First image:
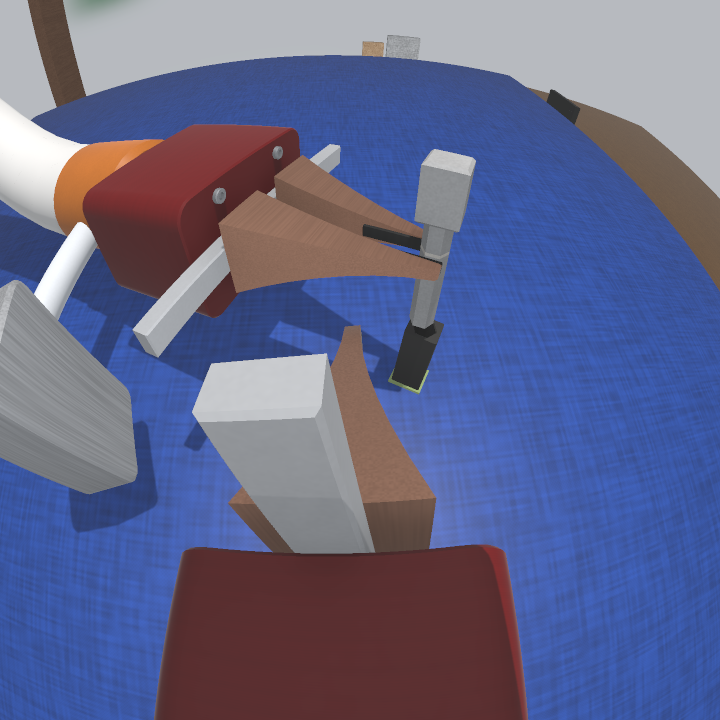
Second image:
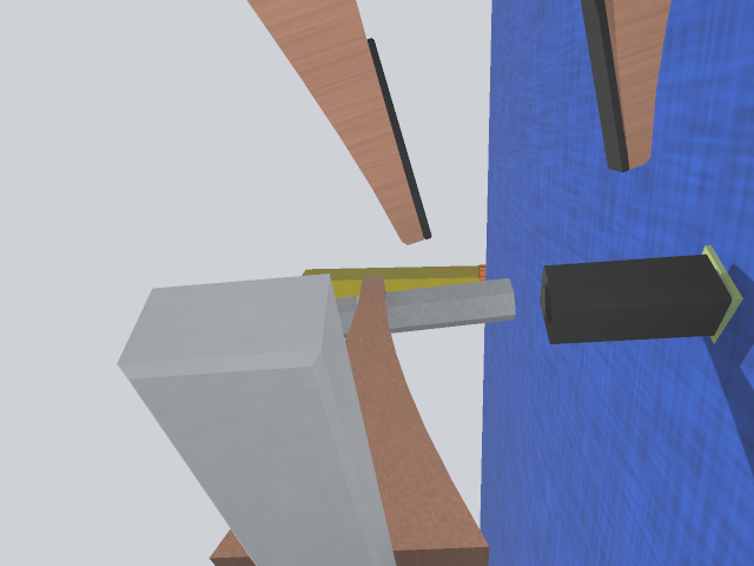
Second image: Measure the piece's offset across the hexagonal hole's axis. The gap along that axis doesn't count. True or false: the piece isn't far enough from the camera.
True

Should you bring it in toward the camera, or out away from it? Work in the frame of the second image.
Out away from it

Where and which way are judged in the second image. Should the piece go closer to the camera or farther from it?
Farther

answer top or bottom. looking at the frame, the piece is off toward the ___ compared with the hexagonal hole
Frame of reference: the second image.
top

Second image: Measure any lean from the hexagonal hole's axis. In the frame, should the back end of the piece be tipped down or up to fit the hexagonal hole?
up

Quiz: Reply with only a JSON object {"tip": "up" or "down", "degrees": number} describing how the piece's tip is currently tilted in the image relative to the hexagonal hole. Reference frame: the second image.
{"tip": "up", "degrees": 3}

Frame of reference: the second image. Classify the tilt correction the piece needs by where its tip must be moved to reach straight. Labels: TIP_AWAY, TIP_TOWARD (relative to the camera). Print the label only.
TIP_TOWARD

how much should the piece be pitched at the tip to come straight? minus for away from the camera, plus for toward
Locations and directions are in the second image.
+3°

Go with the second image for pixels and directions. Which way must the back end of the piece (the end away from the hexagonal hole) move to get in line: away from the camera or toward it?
Away from the camera
